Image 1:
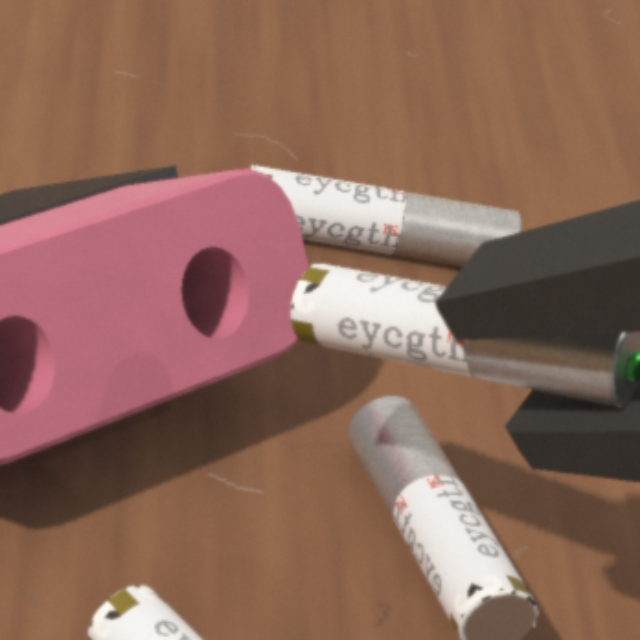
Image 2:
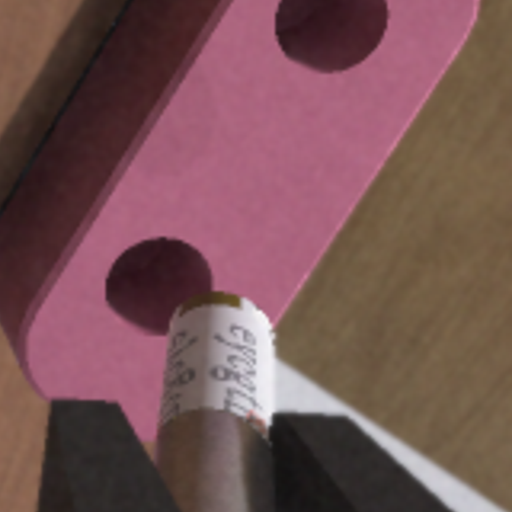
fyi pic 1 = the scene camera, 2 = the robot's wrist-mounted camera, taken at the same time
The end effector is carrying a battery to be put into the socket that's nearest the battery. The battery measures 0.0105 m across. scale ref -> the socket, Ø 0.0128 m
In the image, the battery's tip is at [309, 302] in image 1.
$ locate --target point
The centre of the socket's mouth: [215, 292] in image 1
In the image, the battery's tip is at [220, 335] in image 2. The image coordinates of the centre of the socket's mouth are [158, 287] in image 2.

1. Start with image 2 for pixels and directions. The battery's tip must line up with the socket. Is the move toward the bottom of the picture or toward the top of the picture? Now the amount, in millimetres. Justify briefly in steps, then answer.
Tip at [220, 335], socket at [158, 287]
Gap along the axis ≈ 20.6 mm
Pushed straight in, it lands at [162, 255]
Its miss has a component of 31.6 px toward the top of the picture
Scale that way ≈ 7.82 px/mm
Offset = 31.6 / 7.82 = 4.0 mm
=> Down, 4.0 mm
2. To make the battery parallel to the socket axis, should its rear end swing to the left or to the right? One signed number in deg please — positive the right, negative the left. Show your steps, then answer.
Tip at [220, 335]
30 mm back along its center line: [211, 488]
If it were straight, that would be at [334, 490]
The difference has a component of 114.2 px to the left
At about 11.28 px/mm, that's 114.2 / 11.28 = 10.1 mm
Its rear end leans asin(10.1 / 30) = 20° that way, so its tip points to the right
=> 20
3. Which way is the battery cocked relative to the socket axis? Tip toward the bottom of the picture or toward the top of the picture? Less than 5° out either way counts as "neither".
neither
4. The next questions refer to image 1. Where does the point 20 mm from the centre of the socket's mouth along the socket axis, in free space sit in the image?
[322, 283]
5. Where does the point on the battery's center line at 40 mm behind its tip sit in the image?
[599, 359]
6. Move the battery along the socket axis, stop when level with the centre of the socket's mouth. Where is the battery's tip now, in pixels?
[199, 311]
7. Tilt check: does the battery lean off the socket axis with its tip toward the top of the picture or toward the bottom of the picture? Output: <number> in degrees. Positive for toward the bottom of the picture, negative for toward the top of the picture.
-14
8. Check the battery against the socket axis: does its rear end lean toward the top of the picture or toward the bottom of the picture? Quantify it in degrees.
Down, 14°
